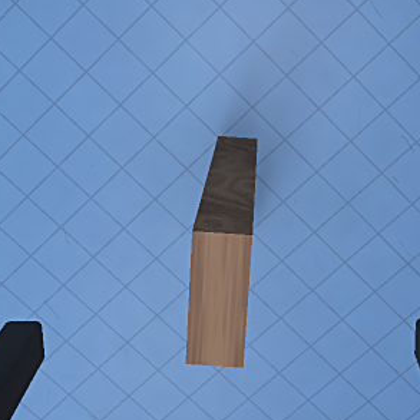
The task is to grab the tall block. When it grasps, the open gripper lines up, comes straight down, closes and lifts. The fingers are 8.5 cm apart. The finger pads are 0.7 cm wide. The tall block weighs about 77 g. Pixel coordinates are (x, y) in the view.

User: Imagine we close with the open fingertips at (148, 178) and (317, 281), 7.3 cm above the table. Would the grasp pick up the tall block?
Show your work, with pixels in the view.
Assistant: Way in: clear.
The fingers overlap it by 4.5 cm from their tips.
Width at the pads: 2.9 cm
Once gripped, the pads press on it about 10° from head-on.
Weight: about 77 g
Center of mass: (228, 230), 0.8 cm horizontally from the middle of where it's gripped
The pads can hold that.
Answer: Yes.
